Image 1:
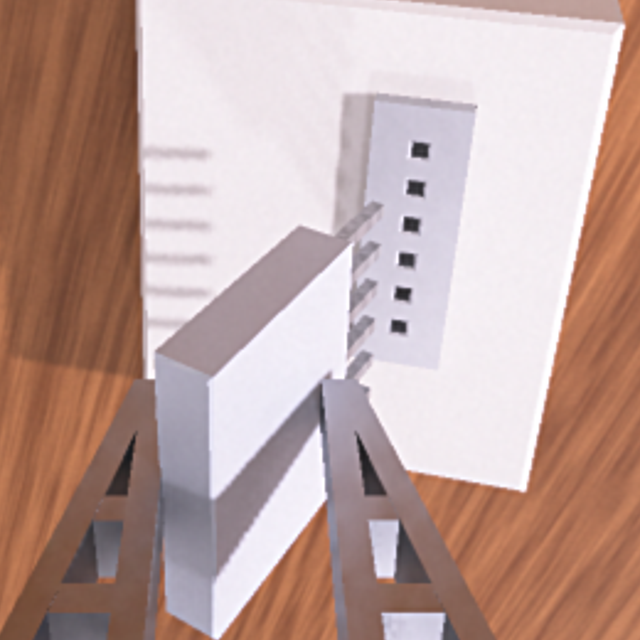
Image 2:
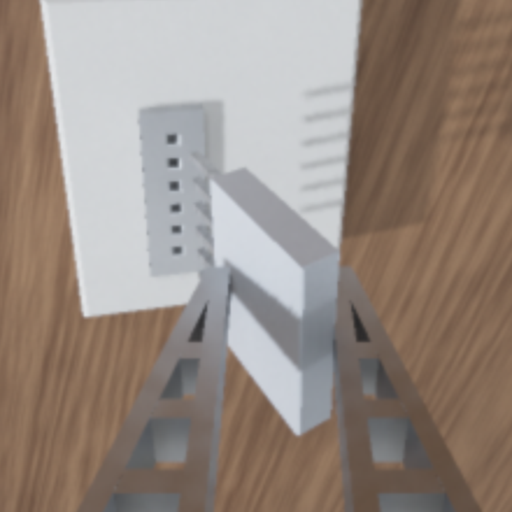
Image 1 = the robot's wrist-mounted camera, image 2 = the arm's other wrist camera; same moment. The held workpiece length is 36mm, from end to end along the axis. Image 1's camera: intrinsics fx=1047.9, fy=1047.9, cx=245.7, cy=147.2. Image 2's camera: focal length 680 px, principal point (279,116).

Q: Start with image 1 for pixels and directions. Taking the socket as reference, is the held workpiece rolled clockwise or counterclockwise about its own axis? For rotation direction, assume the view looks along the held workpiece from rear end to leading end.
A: Counterclockwise
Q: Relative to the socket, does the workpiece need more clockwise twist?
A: Yes.
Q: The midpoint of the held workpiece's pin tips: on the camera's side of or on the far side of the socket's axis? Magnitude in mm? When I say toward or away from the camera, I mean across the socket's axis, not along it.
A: 3 mm to the far side
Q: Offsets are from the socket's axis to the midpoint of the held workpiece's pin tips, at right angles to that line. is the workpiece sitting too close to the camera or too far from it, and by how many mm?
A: too far from the camera, 3 mm
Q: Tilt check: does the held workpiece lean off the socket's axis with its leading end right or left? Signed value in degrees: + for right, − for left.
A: 20
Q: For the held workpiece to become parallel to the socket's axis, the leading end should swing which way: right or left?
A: Left
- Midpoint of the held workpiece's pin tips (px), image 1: (371,304)
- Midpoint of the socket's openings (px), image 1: (408,243)
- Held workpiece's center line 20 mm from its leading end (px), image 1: (280,403)
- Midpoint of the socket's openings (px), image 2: (175,198)
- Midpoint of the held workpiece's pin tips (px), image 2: (198,217)
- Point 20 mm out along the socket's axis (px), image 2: (185,266)
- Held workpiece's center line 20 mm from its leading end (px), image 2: (256,282)
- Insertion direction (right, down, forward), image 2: [-0.22, -0.46, 0.86]
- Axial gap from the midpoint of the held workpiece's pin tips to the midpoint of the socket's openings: 10 mm
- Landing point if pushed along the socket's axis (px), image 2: (192,186)
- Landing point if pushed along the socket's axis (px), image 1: (380,256)
